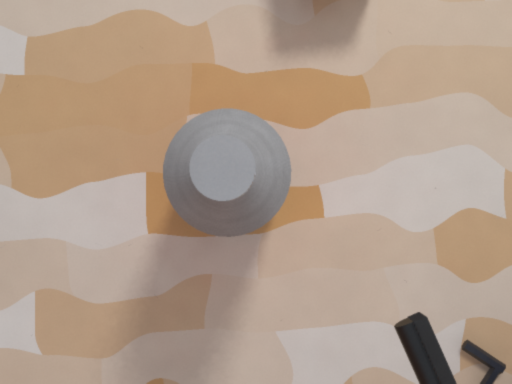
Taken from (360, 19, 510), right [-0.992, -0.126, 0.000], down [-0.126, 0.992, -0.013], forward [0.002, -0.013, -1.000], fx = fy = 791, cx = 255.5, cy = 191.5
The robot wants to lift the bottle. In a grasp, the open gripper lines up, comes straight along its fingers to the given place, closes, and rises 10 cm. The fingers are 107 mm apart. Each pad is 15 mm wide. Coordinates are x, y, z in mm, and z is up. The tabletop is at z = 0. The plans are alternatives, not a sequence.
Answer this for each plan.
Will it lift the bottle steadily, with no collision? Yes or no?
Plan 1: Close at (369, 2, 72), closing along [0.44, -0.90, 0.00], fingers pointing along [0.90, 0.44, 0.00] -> Yes
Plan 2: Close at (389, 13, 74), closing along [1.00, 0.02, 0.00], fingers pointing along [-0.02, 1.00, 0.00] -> Yes
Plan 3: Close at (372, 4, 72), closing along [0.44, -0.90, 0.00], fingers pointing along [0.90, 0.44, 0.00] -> Yes
